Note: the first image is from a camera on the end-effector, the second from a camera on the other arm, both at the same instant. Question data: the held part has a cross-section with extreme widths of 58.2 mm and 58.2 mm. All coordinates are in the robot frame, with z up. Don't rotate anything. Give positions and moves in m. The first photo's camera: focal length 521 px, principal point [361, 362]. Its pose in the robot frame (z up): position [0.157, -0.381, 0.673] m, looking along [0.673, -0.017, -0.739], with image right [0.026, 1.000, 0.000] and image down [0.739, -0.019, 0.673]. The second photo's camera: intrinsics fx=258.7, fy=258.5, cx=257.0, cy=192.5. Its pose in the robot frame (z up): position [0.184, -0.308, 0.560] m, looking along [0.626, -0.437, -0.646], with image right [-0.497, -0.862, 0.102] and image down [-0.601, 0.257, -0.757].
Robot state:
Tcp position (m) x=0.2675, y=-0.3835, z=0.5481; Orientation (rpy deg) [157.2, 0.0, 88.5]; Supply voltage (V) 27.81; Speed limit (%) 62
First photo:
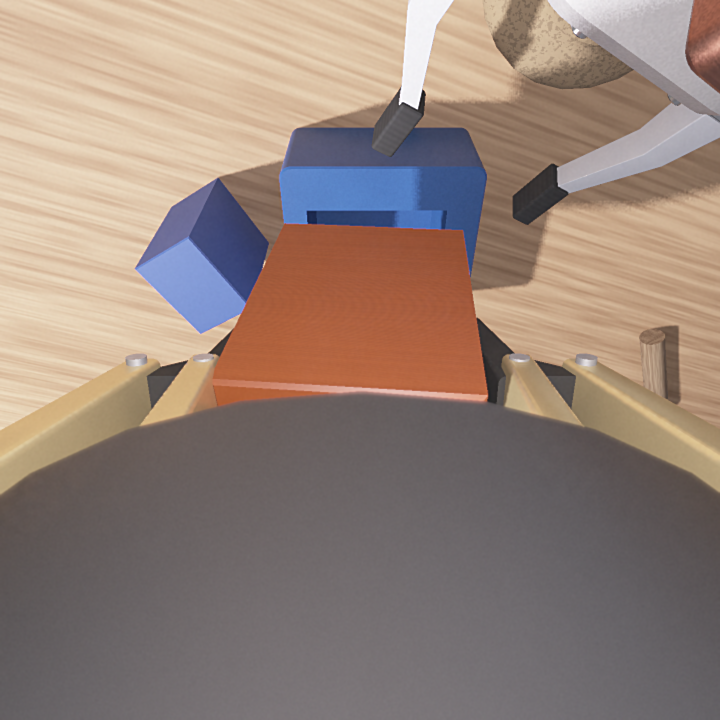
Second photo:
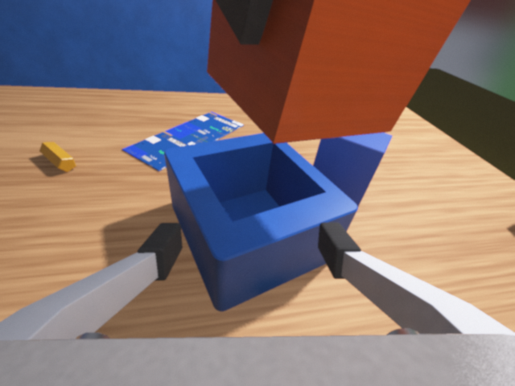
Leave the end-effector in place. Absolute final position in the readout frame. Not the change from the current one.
x=0.2675, y=-0.3835, z=0.5481
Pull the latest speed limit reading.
62%
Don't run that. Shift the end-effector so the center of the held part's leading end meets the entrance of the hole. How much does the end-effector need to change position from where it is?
x=0.0191, y=0.0023, z=-0.0505
